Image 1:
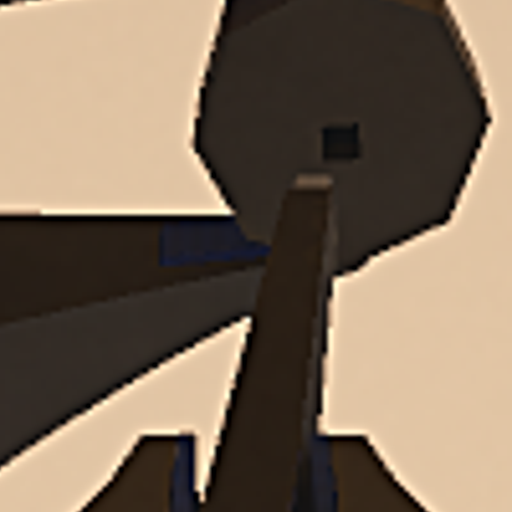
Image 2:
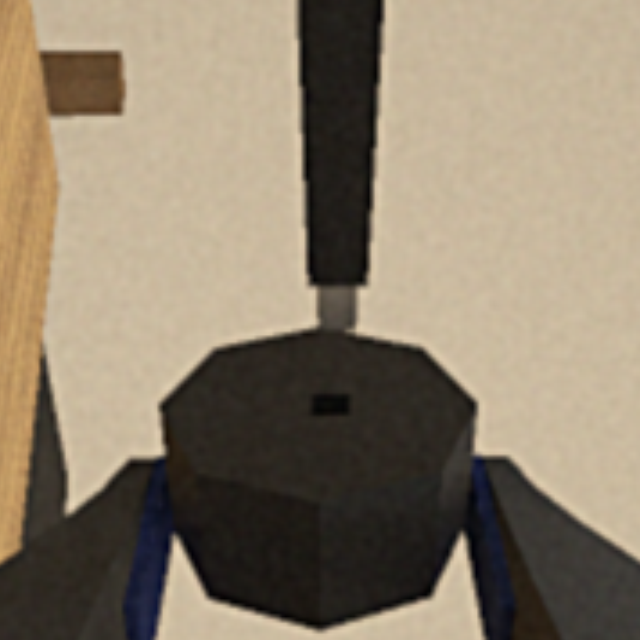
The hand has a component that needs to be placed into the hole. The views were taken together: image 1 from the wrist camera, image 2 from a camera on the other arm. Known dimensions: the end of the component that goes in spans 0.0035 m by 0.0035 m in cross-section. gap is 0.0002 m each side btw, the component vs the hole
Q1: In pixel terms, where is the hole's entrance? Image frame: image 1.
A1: (341, 143)
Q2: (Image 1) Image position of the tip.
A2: (315, 192)
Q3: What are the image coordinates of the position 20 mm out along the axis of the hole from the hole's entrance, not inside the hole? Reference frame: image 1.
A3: (346, 223)
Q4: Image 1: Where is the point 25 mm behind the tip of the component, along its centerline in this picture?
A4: (295, 309)
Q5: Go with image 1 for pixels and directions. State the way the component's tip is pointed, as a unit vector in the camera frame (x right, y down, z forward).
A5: [0.09, -0.60, 0.80]
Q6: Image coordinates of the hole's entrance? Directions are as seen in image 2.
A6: (330, 404)
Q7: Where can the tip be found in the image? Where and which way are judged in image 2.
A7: (336, 320)
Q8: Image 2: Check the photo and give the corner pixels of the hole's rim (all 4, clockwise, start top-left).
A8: (310, 393), (350, 393), (351, 415), (310, 415)
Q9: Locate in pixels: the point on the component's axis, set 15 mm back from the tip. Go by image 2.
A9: (337, 164)
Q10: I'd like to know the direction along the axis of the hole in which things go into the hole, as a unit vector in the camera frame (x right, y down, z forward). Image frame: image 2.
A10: [0.00, 0.79, 0.62]
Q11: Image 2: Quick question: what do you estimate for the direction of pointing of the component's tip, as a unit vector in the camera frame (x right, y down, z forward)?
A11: [0.00, 0.73, 0.68]
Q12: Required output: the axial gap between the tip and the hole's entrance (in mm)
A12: 11.0 mm
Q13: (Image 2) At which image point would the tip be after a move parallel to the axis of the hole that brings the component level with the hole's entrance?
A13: (335, 420)
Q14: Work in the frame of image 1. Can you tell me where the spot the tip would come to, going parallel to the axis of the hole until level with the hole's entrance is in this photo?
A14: (314, 149)
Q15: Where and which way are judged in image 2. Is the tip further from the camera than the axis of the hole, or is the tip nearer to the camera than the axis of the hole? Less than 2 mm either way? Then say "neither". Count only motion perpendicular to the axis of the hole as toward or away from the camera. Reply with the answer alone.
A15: Nearer
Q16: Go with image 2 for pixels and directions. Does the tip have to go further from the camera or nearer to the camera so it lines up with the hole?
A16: Further
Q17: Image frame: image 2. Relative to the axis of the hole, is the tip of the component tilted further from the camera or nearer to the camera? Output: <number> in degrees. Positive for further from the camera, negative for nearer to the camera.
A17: 5
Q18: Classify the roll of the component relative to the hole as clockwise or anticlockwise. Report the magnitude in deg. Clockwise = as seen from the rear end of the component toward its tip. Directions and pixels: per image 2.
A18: Unclear from this view: somewhere between 24° clockwise and 13° anticlockwise. A closer look or another angle would help.
